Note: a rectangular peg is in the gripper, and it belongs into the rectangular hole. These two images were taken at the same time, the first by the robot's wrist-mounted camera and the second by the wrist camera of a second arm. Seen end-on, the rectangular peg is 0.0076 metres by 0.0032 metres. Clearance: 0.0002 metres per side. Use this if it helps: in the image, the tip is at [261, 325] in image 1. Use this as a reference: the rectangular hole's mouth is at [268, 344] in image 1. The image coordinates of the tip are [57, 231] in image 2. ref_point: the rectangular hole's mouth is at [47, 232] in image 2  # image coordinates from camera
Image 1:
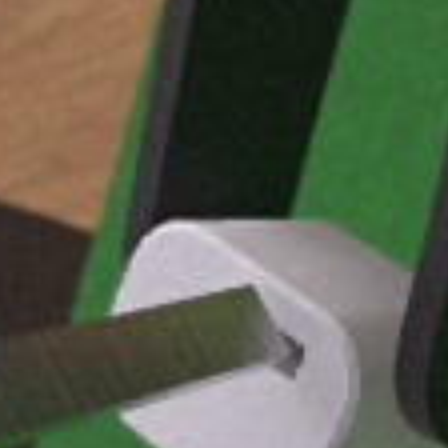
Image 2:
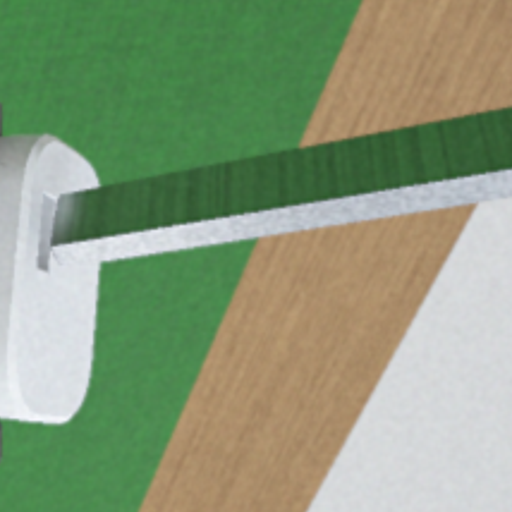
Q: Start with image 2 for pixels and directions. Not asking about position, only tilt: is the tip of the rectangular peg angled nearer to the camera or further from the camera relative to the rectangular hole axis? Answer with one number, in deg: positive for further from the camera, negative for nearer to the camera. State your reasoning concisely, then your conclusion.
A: If it were straight, the rectangular peg would be seen about 68° from end-on
It's seen about 70° from end-on
Its rear end leans 70 - 68 = 2° further from the camera, so its tip points nearer to the camera
Final answer: -2
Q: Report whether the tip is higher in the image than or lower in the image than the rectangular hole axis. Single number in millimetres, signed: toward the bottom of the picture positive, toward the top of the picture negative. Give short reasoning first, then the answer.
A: Tip at [57, 231], rectangular hole at [47, 232]
Gap along the axis ≈ 2.0 mm
Pushed straight in, it lands at [39, 230]
Its miss has a component of 2.0 px toward the top of the picture
Scale that way ≈ 9.34 px/mm
Offset = 2.0 / 9.34 = 0.2 mm
Final answer: -0.2
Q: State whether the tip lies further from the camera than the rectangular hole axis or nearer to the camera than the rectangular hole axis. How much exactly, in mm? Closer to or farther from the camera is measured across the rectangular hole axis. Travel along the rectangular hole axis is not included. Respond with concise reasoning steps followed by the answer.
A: Image 2: tip at [57, 231], rectangular hole at [47, 232]
Image 1: tip at [261, 325], rectangular hole at [268, 344]
Let g be the gap along the axis, d the offset away from image 2's camera, and s the offset downward in image 2
s ≈ -0.2 mm
In image 2 it looks 1.1 mm out along the axis: 0.92 g + 0.39 d = 1.1
In image 1 it looks -1.8 mm across the axis (down is positive): 0.91 d - 0.41 s = -1.8
Solving: g = 2.1 mm, d = -2.1 mm
Final answer: Nearer, 2.1 mm
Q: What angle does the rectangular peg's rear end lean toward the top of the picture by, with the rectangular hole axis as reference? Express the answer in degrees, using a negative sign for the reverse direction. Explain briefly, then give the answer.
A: Tip at [57, 231]
30 mm back along its center line: [368, 176]
If it were straight, that would be at [372, 236]
The difference has a component of 60.6 px toward the top of the picture
At about 11.13 px/mm, that's 60.6 / 11.13 = 5.4 mm
Its rear end leans asin(5.4 / 30) = 10° that way, so its tip points toward the bottom of the picture
Final answer: 10
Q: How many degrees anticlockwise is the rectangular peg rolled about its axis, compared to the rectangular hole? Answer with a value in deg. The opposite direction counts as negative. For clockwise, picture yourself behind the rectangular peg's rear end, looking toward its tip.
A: -31
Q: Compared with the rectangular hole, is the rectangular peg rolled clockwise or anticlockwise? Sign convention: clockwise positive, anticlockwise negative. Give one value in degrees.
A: 31
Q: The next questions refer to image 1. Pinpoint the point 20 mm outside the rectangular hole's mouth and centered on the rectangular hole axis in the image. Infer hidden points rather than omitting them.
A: [124, 356]
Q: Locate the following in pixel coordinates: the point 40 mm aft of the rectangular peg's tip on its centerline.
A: [5, 393]
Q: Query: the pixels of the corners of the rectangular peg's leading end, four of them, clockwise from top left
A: [229, 299], [254, 283], [294, 352], [268, 368]
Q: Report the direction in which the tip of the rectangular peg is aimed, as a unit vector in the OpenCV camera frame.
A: [0.67, -0.13, 0.73]
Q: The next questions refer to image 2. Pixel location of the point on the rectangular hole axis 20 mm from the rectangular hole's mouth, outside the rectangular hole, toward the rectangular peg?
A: [238, 236]
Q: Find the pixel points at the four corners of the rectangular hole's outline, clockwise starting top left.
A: [44, 192], [56, 200], [50, 272], [37, 267]
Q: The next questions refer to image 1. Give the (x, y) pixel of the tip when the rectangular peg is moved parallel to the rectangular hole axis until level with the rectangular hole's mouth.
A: [275, 324]
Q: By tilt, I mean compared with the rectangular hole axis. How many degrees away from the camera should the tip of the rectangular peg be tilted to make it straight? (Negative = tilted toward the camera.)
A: -9°
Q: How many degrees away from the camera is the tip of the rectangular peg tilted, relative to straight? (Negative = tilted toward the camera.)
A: 9°
